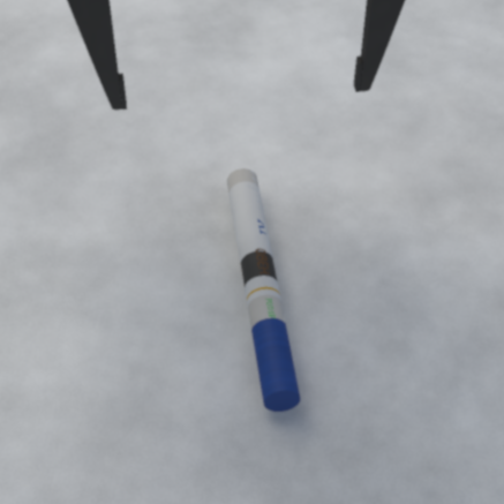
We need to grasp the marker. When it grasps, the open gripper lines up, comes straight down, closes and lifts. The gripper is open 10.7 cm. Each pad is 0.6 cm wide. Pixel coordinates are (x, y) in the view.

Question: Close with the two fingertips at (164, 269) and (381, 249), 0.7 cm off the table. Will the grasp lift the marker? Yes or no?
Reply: Yes
